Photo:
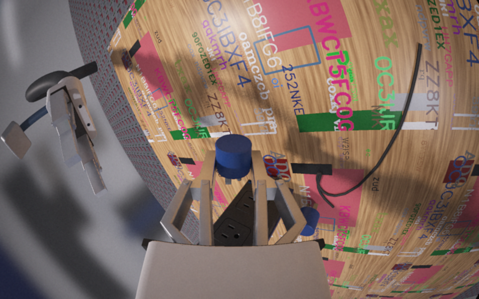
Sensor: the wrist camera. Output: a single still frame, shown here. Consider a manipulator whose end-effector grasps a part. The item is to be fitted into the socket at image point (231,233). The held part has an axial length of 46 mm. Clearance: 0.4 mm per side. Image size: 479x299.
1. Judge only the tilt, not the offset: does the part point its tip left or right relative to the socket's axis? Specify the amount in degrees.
3° left
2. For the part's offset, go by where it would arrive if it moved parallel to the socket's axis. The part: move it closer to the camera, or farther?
Closer
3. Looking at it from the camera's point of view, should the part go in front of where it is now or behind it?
front
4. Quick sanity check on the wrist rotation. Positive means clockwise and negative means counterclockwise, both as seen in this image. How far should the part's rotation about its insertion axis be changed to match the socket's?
33°
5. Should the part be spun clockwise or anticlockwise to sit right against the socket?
clockwise
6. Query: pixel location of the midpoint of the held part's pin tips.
[233, 179]
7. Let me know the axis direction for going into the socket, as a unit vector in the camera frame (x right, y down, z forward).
[0.06, 0.79, 0.61]
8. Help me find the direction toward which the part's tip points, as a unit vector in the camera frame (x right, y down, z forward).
[0.00, 0.81, 0.58]
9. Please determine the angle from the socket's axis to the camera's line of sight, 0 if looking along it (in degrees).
25
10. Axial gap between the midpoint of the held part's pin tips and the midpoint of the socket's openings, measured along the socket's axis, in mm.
Unclear from this far: probably 29 to 49 mm. A closer look would help.
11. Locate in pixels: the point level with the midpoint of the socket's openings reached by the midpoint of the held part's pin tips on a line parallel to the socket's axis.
[235, 201]
